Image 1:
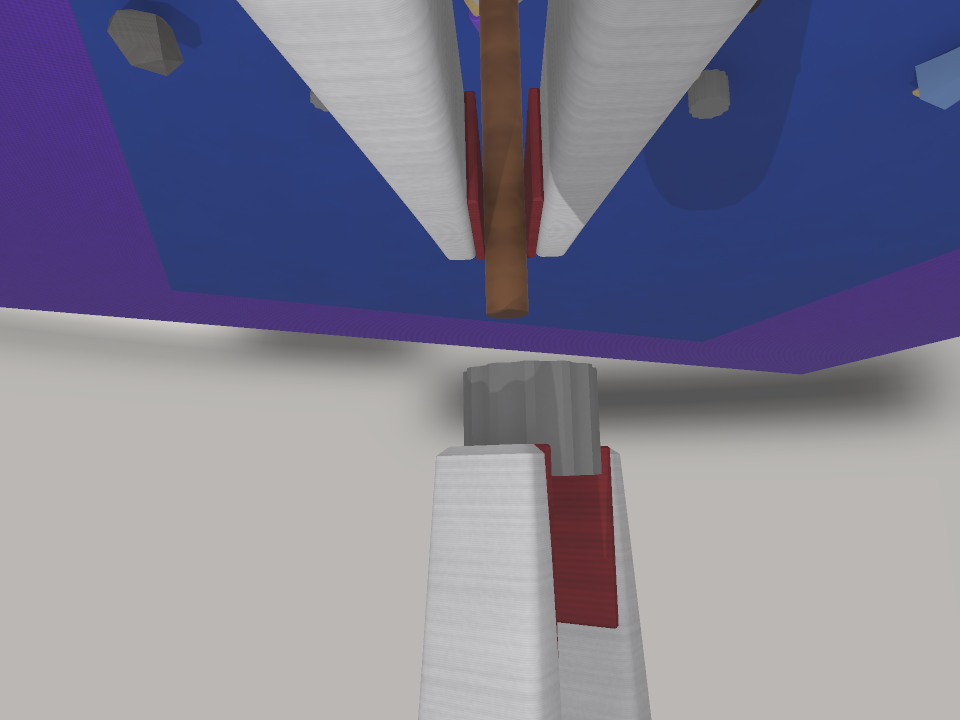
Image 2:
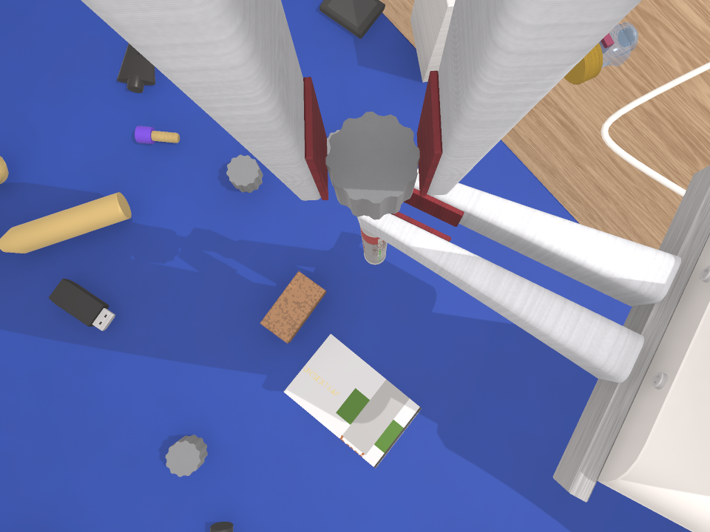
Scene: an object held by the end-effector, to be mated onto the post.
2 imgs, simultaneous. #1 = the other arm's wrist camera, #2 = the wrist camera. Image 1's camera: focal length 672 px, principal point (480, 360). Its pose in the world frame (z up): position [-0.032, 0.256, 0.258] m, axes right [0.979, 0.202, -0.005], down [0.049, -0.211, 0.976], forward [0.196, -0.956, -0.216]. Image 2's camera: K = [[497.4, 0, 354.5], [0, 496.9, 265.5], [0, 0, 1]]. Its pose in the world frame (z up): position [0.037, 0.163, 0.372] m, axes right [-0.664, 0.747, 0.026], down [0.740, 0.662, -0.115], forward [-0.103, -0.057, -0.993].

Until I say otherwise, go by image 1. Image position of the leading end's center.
(529, 370)
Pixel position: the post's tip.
(507, 314)
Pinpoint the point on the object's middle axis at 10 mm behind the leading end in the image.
(531, 426)
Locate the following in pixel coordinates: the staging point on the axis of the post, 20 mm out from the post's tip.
(510, 422)
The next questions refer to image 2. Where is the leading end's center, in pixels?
(373, 179)
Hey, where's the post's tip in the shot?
(374, 177)
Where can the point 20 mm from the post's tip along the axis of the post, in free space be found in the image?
(374, 154)
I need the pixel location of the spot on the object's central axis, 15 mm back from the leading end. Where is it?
(373, 161)
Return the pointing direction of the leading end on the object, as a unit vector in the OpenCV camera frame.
[0.04, 0.12, 0.99]
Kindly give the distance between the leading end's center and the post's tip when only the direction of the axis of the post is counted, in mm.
11 mm
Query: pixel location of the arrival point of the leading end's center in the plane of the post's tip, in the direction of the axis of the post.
(373, 189)
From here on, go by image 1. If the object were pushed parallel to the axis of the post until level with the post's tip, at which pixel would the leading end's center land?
(527, 311)
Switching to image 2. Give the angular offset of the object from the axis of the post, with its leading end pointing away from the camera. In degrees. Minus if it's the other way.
0
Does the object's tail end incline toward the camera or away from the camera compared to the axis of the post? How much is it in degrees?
0°
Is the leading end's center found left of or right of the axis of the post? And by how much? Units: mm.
0 mm
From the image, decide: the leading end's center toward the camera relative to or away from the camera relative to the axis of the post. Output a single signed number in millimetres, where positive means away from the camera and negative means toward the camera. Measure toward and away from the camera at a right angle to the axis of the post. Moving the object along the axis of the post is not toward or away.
-4
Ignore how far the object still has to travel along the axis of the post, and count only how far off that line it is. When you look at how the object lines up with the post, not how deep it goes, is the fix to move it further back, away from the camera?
Yes
